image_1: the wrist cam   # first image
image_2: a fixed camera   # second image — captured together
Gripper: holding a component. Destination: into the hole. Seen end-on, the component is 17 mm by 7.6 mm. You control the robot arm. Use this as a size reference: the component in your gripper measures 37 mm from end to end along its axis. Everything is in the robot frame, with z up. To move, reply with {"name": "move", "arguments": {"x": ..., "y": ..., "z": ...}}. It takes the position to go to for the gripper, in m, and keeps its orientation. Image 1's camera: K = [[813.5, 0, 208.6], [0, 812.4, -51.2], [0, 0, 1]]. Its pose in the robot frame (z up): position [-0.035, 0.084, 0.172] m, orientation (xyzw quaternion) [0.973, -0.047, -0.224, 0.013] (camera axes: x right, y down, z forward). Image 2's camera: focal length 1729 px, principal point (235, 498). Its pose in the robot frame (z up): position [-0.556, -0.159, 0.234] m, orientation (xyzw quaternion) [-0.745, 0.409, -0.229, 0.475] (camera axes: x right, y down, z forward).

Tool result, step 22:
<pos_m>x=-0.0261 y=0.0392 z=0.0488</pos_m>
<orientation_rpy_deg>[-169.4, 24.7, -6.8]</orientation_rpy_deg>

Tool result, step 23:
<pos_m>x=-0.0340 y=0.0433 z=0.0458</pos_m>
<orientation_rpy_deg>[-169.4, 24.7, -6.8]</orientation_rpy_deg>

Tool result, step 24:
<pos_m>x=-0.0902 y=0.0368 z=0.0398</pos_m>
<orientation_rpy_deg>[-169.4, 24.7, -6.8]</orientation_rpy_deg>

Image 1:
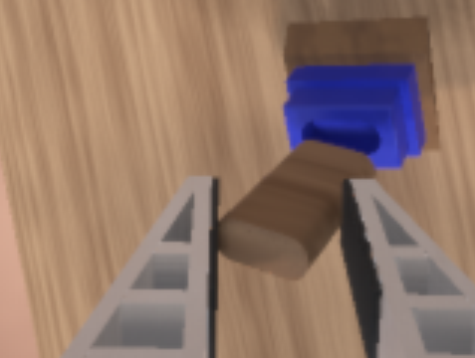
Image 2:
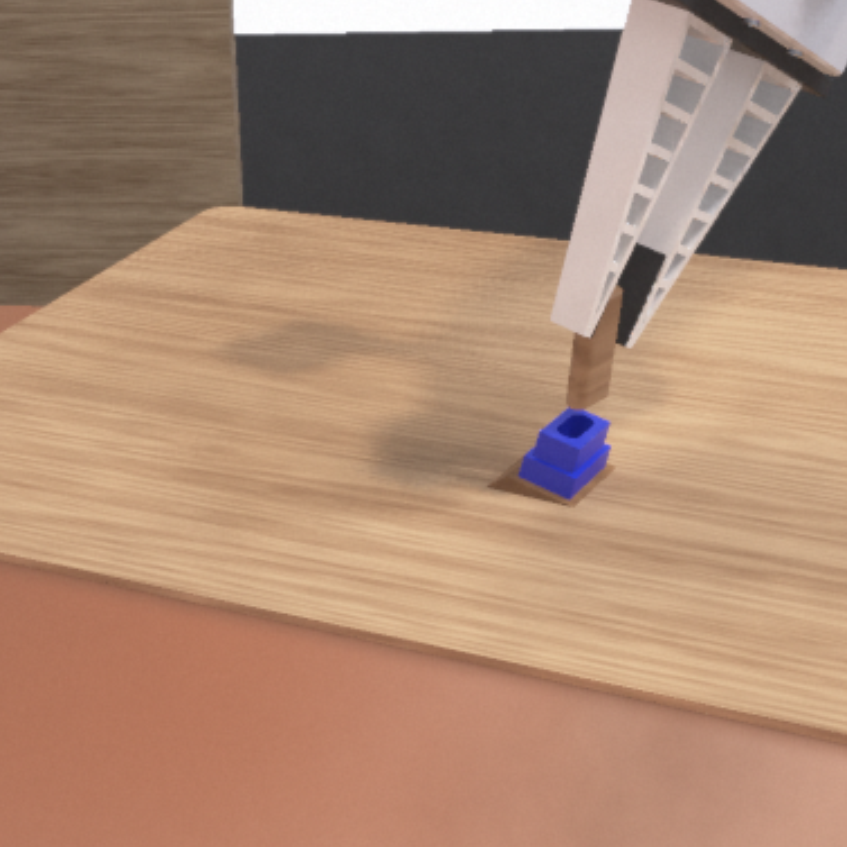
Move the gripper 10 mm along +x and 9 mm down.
{"name": "move", "arguments": {"x": -0.0802, "y": 0.0368, "z": 0.0308}}
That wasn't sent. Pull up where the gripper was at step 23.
x=-0.0340 y=0.0433 z=0.0458
